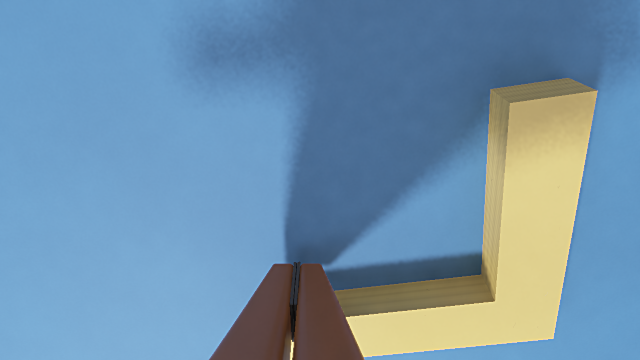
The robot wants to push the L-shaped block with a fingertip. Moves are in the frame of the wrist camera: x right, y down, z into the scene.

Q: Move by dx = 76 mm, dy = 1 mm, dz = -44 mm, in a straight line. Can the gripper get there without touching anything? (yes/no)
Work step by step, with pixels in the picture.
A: Path of the gripper's tip: (297, 279) to (617, 334)
Height above the table: 8 mm to 47 mm
Nothing is in the way.
Answer: yes
